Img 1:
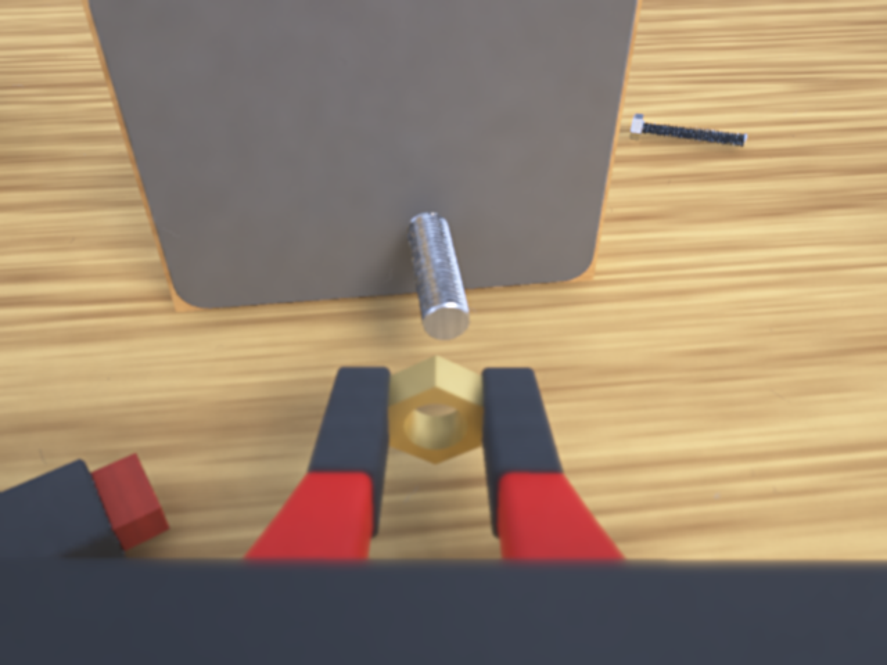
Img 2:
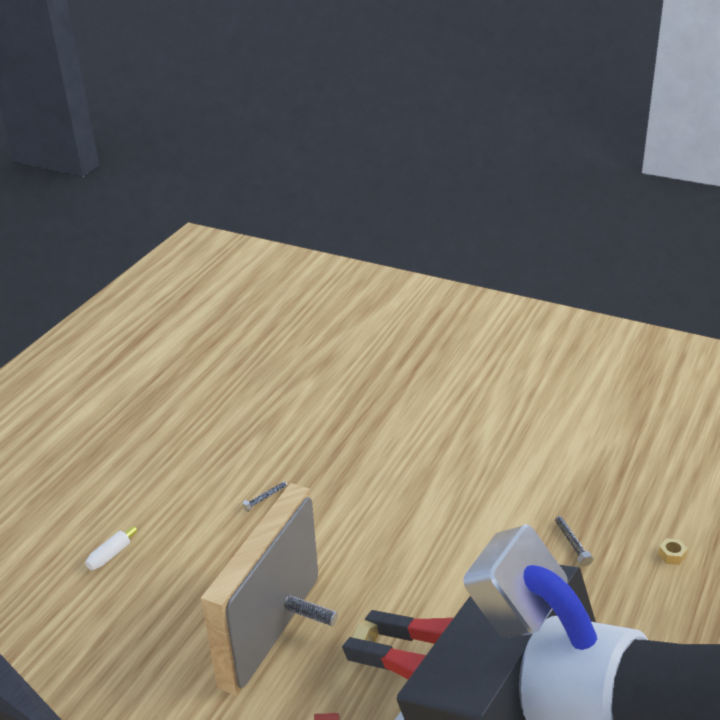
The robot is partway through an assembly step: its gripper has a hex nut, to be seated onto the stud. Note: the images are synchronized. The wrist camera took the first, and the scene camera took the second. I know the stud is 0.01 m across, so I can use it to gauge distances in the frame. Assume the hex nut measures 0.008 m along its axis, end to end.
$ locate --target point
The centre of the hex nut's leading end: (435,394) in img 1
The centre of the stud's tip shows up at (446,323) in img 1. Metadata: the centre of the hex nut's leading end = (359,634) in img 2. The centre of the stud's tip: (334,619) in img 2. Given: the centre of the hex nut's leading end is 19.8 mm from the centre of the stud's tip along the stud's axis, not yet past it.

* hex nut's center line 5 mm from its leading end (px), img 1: (435,413)
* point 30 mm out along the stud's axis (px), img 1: (470,436)
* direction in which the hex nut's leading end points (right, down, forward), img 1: [0.00, -0.60, 0.80]
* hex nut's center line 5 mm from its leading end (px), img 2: (366,636)
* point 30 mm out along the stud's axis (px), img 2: (377,634)
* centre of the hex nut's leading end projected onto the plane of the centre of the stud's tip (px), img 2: (331,624)
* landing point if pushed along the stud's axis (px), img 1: (423,323)
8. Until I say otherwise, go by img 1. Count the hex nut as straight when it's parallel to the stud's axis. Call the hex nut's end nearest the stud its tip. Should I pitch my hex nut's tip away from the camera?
No.
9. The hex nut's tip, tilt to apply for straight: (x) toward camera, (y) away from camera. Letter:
x
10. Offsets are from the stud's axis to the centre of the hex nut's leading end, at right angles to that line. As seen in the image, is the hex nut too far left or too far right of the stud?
Too far left
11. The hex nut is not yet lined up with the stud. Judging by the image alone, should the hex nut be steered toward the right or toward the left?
Toward the right
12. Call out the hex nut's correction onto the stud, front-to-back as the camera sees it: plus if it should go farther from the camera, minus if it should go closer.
+1.0 mm
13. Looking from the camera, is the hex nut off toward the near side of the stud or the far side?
Near side
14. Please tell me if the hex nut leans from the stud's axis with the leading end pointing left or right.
right
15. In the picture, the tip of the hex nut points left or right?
right
